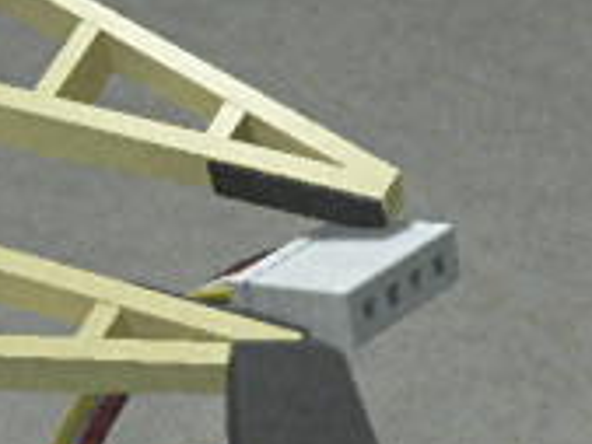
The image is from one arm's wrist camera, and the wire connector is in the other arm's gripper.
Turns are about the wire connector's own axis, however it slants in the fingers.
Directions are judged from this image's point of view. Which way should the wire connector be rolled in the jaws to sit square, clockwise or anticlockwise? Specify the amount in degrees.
26° anticlockwise
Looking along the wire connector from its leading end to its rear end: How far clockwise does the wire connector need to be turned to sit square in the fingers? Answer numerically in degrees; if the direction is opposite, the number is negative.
-26
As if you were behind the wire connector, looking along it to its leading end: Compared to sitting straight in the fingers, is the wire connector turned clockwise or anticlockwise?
Anticlockwise
